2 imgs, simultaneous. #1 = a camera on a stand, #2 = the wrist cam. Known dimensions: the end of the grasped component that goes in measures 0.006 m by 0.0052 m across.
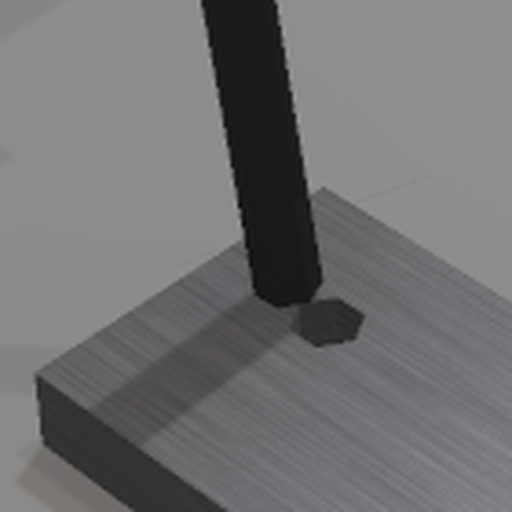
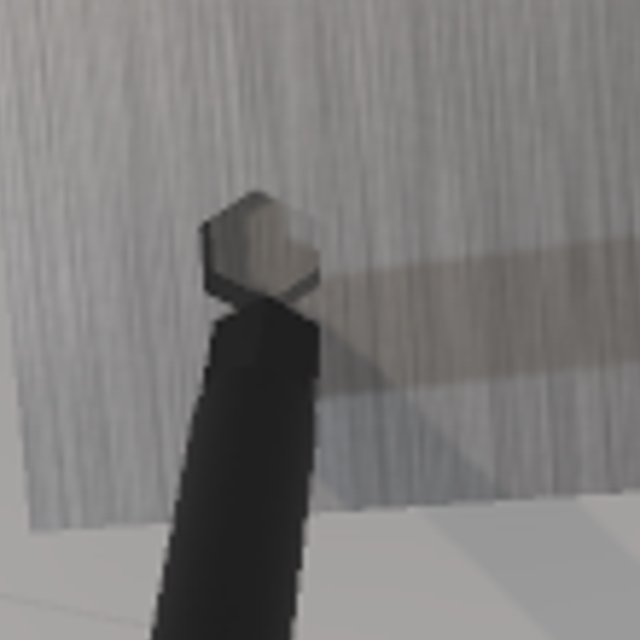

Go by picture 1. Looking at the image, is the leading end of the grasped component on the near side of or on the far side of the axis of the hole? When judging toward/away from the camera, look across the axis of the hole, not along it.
far side
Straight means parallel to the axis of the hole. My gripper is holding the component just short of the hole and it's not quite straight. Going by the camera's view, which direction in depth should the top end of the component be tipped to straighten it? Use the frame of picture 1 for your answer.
Toward the camera
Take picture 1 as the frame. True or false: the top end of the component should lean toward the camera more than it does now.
True
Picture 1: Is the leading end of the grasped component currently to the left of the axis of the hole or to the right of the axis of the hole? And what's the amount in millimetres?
left, 3.1 mm
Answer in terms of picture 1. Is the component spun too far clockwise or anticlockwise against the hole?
clockwise
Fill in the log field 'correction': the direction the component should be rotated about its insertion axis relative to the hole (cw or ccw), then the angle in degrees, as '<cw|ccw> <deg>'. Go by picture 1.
ccw 5.6
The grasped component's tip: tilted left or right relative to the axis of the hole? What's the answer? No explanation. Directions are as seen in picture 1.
right
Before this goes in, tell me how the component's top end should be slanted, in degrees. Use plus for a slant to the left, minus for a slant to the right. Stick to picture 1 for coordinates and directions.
-6.6°
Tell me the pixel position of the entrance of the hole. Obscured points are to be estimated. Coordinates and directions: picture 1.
[327, 322]
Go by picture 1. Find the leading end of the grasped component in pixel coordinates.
[289, 292]
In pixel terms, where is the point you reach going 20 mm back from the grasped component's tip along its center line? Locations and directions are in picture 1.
[253, 85]
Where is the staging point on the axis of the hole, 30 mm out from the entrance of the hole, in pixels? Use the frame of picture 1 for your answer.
[319, 32]
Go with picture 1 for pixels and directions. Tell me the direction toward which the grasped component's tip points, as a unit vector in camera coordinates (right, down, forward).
[0.18, 0.83, 0.53]
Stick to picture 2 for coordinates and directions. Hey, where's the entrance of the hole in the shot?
[260, 256]
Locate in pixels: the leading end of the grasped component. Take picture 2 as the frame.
[266, 348]
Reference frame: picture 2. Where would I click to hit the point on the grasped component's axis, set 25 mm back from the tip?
[235, 549]
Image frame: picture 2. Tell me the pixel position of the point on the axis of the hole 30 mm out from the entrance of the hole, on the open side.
[223, 361]
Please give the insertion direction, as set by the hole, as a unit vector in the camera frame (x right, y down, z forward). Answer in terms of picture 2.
[-0.01, -0.21, 0.98]
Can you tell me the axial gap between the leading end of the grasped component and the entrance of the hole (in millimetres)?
0.6 mm
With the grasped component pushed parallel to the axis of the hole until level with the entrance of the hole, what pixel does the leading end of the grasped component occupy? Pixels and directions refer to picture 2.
[267, 346]
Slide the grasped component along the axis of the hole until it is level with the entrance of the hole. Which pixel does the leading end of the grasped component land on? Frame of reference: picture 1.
[289, 297]
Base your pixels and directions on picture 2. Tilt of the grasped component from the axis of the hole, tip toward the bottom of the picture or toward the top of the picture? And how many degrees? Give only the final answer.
up, 11.0°
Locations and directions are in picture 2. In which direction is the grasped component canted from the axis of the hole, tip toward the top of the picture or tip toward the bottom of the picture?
up
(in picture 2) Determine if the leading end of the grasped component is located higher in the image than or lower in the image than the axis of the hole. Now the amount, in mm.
lower, 4.5 mm
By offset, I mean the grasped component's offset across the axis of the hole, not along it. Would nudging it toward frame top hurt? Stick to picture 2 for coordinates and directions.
No
